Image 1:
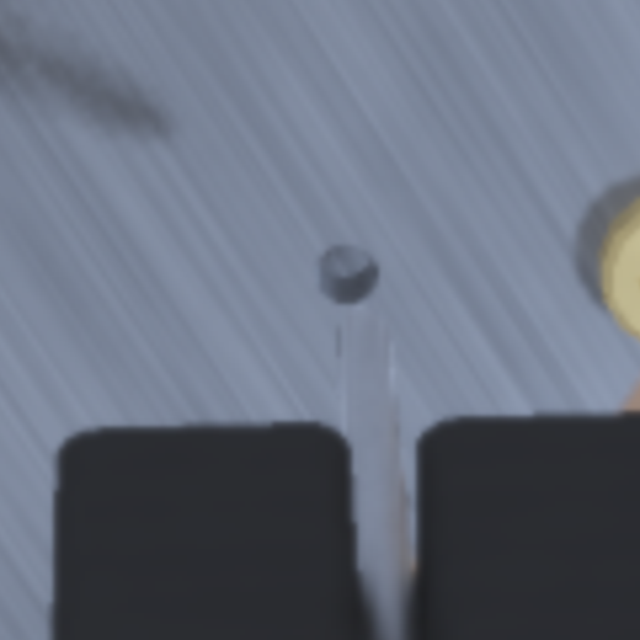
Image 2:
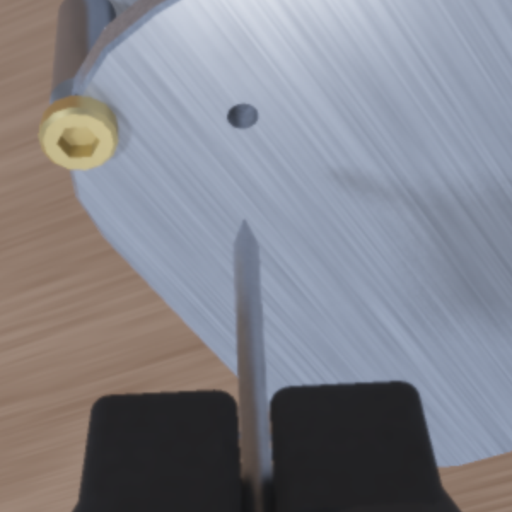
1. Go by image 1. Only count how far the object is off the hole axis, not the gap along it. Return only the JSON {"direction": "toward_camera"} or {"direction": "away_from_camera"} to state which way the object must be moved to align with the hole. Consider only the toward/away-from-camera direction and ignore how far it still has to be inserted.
{"direction": "away_from_camera"}
